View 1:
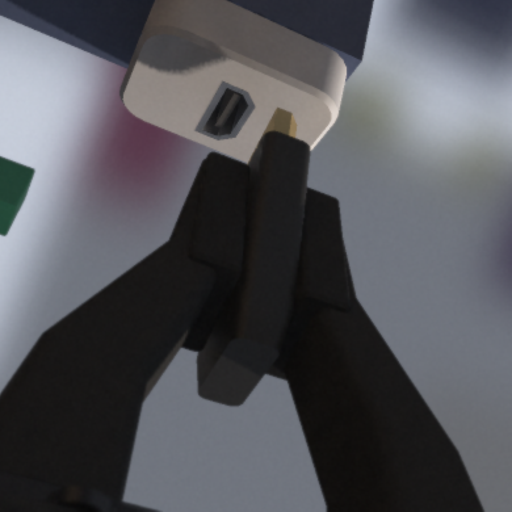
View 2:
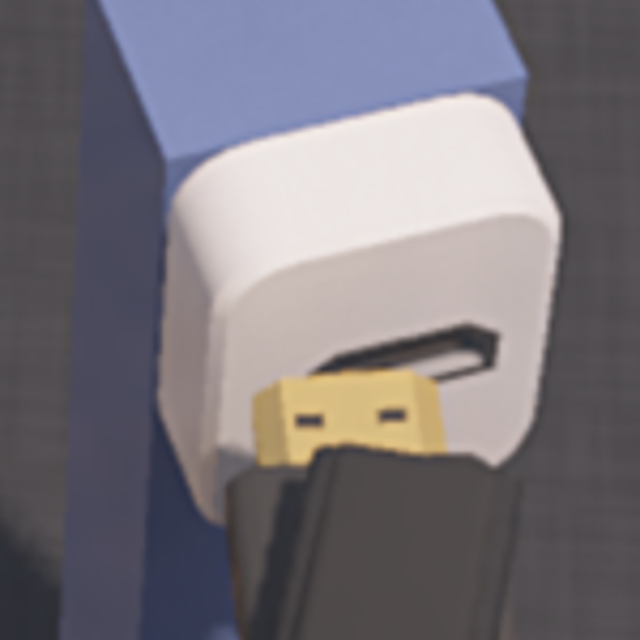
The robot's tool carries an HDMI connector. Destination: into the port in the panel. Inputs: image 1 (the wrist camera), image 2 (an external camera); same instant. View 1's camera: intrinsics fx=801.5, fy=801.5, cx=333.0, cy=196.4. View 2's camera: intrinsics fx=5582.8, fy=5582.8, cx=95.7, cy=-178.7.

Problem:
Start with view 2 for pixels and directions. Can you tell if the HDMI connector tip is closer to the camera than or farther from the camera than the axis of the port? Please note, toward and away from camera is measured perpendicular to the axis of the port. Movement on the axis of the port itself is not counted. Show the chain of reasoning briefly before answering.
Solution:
View 2: leading end at x=344, y=390, port at x=398, y=365
View 1: leading end at x=274, y=139, port at x=226, y=114
Let g be the gap along the axis, d the offset away from view 2's camera, and s the offset to the right in view 2
s ≈ -4.5 mm
In view 2 it looks 0.1 mm out along the axis: 0.84 g + 0.54 d = 0.1
In view 1 it looks 9.0 mm across the axis (right is positive): -0.99 d + 0.15 s = 9.0
Solving: g = 6.4 mm, d = -9.8 mm
=> Closer
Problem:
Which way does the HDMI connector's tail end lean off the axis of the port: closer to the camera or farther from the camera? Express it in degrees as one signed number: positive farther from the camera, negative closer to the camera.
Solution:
-5
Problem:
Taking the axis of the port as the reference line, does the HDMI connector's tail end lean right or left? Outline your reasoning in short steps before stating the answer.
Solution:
Leading end at x=344, y=390
10 mm back along its center line: x=358, y=499
If it were straight, that would be at x=389, y=495
The difference has a component of 29.2 px left
At about 13.54 px/mm, that's 29.2 / 13.54 = 2.2 mm
Its tail end leans asin(2.2 / 10) = 13° that way, so its leading end points right
=> Left
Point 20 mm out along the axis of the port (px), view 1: x=198, y=206
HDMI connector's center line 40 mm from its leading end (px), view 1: x=244, y=329
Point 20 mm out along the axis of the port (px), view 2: x=488, y=572
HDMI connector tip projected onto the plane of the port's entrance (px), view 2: x=316, y=324
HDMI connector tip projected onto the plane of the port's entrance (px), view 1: x=281, y=111
